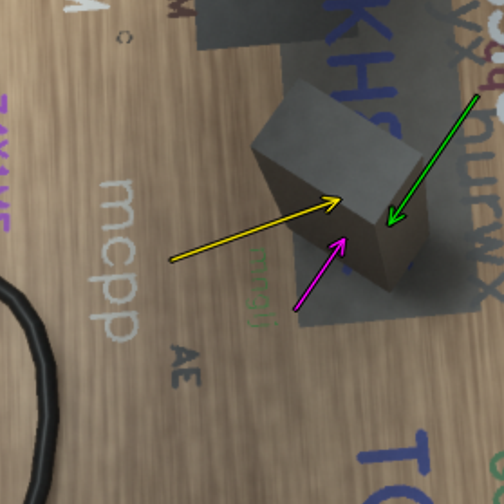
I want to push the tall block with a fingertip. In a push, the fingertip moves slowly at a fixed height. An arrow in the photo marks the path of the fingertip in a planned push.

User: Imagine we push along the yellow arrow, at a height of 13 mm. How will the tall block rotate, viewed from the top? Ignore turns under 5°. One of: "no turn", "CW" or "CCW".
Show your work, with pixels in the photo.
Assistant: The push goes from (171, 260) to (338, 199).
In the photo, it goes mostly right.
The center of mass is at (348, 194). Projected to the push's height, it's at (355, 220).
The push's line passes above the center of mass.
Pushing right, above the center of mass, turns it clockwise.
Answer: CW
